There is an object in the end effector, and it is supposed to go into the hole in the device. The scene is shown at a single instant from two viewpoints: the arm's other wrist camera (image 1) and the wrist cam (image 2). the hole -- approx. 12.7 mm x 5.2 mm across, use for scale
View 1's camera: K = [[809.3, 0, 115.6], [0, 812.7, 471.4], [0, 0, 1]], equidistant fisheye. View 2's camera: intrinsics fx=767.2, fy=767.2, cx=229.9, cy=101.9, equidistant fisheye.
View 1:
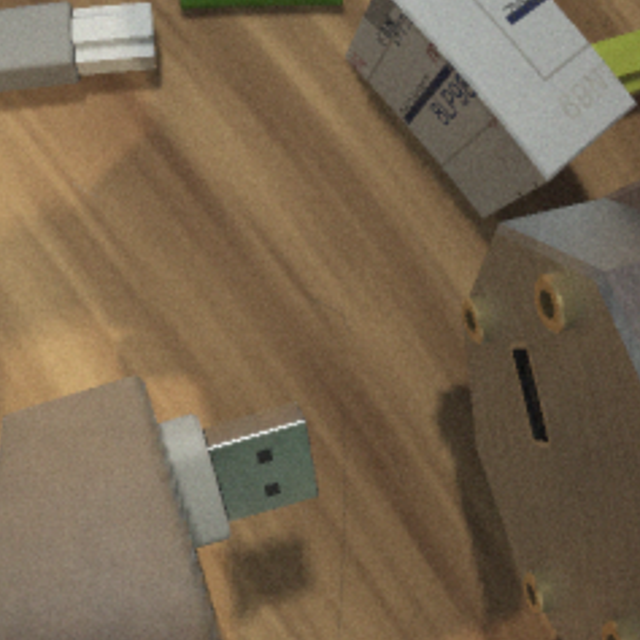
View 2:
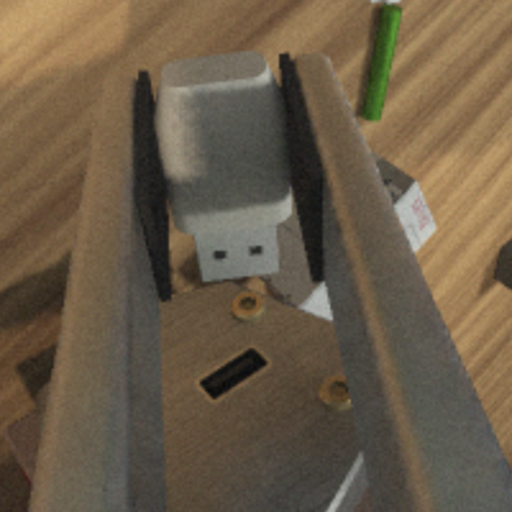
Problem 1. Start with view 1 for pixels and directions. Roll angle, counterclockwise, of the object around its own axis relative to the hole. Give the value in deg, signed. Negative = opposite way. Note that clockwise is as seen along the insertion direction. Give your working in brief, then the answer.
Across its tip, its midline runs from [301, 410] to [315, 486]
Matched to the hole, that would run from [295, 402] to [321, 496]
So it's rolled about 32° clockwise
Final answer: -32
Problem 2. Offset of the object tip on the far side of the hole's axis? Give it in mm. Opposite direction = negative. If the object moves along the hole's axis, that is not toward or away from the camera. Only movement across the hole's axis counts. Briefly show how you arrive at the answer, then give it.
View 1: tip at [308, 449], hole at [530, 394]
View 2: tip at [239, 267], hole at [233, 373]
Let g be the gap along the axis, d the offset away from view 1's camera, and s the offset downward in view 1
s ≈ -1.4 mm
In view 1 it looks 27.9 mm out along the axis: 0.92 g + 0.39 d = 27.9
In view 2 it looks 3.7 mm across the axis (right is positive): -0.58 d - 0.81 s = 3.7
Solving: g = 32.2 mm, d = -4.4 mm
Final answer: -4.4
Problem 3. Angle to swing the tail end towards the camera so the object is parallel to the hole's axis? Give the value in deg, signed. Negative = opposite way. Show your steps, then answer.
If it were straight, the object would be seen about 83° from end-on
It's seen about 83° from end-on
Its tail end leans 83 - 83 = 0°
Final answer: 0
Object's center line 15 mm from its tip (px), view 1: [191, 483]
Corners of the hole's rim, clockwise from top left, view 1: [511, 349], [526, 347], [549, 442], [533, 439]
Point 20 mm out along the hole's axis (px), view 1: [396, 435]
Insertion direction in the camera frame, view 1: [0.95, -0.28, -0.11]
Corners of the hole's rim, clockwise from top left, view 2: [197, 382], [252, 346], [269, 363], [213, 400]
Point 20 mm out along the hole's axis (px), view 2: [222, 307]
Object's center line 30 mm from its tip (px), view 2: [219, 110]
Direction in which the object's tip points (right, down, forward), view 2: [0.10, 0.81, 0.58]
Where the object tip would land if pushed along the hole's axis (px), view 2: [255, 382]
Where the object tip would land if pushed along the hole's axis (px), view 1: [539, 381]
